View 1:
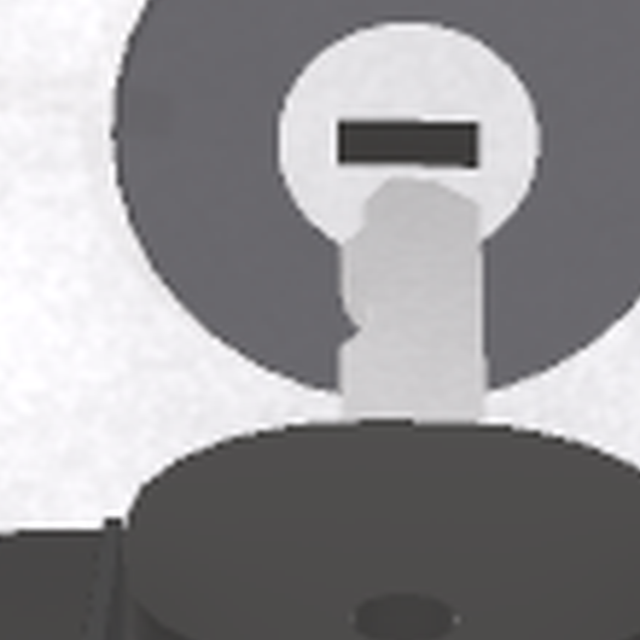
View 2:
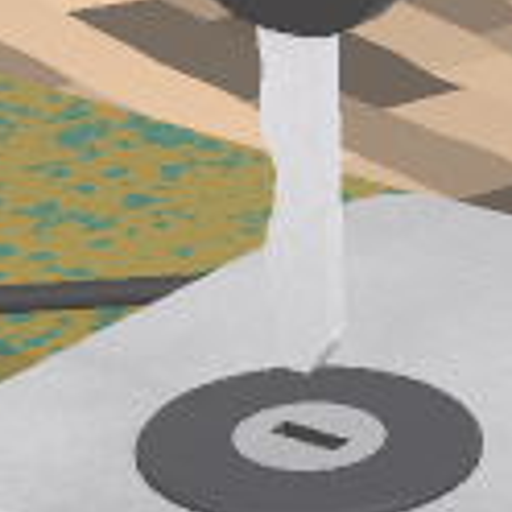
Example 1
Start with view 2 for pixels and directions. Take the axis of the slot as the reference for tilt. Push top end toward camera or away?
toward
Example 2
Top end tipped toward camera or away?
away
